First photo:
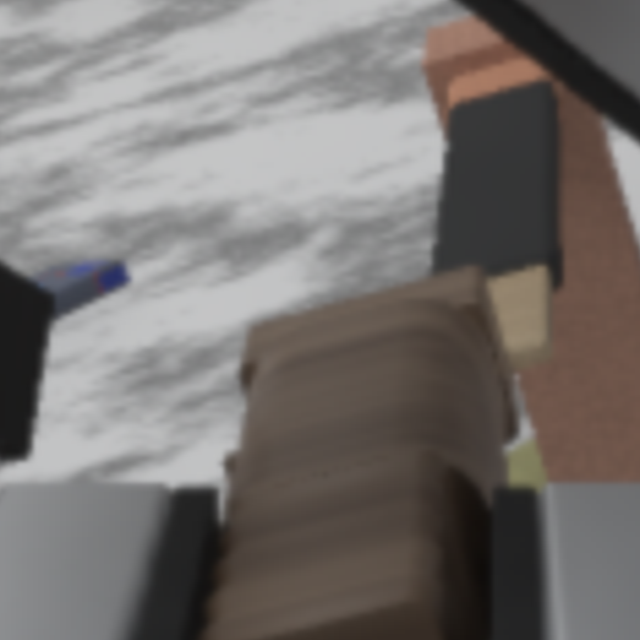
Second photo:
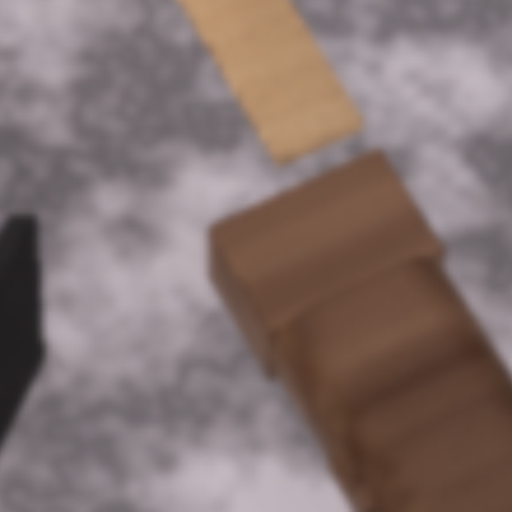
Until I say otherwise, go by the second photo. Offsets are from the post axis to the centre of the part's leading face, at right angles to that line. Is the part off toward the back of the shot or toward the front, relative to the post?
Toward the front
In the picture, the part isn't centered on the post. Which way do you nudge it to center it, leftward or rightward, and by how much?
Rightward, 5 mm
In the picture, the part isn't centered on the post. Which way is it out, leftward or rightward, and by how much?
Leftward, 5 mm
